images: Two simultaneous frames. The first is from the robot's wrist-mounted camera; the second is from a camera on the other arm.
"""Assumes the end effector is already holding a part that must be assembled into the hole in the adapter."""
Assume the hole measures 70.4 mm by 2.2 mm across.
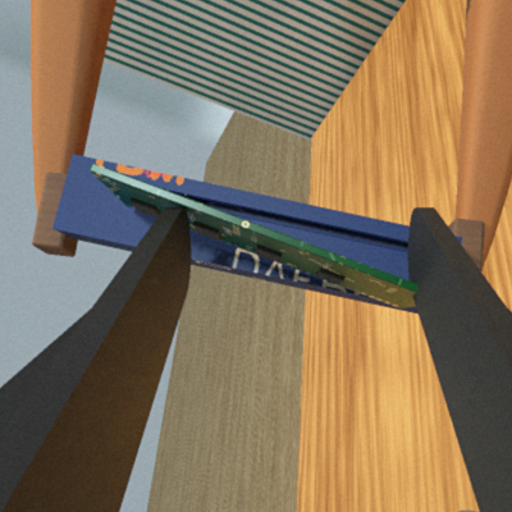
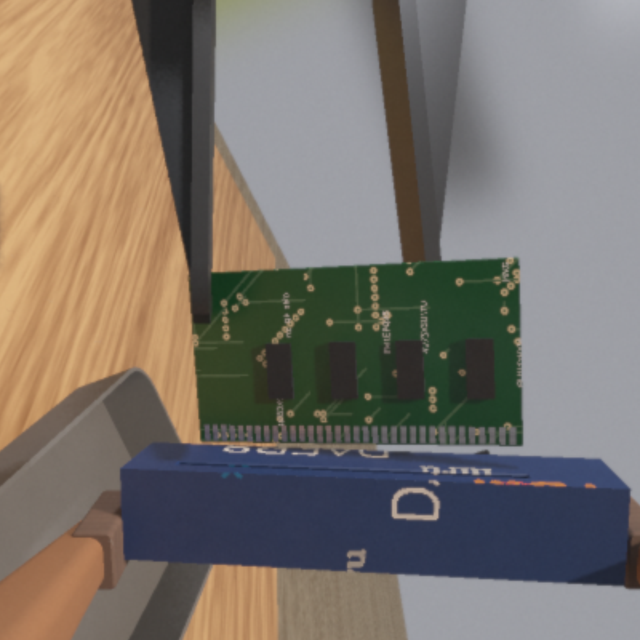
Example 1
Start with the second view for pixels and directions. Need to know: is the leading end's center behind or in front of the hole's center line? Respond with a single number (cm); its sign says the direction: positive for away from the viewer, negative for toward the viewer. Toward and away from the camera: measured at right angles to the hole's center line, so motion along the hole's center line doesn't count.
0.9
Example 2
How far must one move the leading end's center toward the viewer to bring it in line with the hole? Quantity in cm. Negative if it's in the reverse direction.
0.9
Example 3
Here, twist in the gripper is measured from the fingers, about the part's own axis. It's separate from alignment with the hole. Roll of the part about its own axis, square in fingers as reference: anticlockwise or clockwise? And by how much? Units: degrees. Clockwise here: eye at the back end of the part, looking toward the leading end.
20.2° clockwise
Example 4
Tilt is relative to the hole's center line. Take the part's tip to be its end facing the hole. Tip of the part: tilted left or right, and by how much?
Right by 3.6°
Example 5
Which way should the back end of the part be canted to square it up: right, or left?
It should be canted right.
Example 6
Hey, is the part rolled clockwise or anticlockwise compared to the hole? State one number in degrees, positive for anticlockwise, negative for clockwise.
-7.9
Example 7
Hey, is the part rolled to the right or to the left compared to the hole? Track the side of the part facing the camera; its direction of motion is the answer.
Left
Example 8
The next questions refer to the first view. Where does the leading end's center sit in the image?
[265, 254]
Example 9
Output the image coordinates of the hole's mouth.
[276, 218]
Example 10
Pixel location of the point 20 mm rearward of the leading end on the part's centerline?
[266, 244]
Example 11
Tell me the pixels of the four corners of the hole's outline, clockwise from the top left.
[141, 185], [414, 244], [412, 252], [139, 193]
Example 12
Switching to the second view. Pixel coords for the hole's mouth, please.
[348, 469]
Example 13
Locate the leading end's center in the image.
[353, 443]
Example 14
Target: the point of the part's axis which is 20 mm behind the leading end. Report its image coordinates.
[348, 350]
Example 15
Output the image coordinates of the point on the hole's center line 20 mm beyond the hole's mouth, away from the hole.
[350, 371]
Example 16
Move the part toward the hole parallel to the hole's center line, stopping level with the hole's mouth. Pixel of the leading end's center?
[353, 455]
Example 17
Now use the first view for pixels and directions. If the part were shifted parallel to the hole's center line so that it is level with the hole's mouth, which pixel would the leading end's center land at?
[265, 255]
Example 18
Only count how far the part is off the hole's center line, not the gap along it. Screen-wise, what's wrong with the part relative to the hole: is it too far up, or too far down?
It's too far down on the screen.
